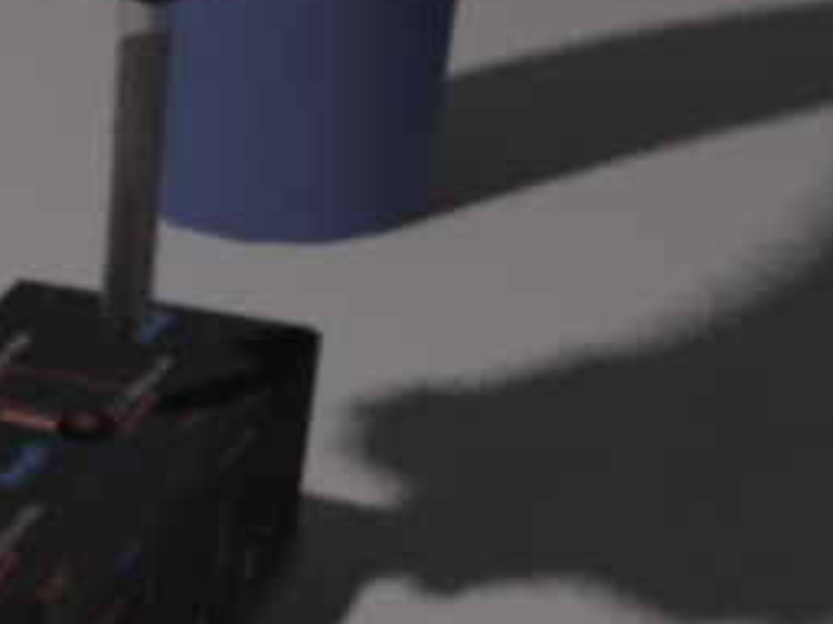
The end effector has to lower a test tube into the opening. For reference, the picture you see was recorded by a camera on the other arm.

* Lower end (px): (123, 347)
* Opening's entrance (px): (88, 427)
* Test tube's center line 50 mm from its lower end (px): (146, 27)
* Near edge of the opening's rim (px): (87, 442)
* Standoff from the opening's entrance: 13 mm
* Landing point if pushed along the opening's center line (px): (118, 420)
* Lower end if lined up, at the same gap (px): (92, 353)

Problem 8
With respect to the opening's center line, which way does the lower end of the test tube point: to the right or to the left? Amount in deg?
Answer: 0 deg

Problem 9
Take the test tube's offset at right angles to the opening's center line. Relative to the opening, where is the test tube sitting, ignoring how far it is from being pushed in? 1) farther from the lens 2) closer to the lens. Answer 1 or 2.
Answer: 1

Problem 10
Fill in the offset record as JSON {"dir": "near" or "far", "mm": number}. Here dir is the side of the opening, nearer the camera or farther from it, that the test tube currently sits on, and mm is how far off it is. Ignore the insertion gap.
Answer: {"dir": "far", "mm": 3}

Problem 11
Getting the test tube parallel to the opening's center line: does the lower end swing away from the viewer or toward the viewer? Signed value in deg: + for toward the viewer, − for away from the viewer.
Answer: 0
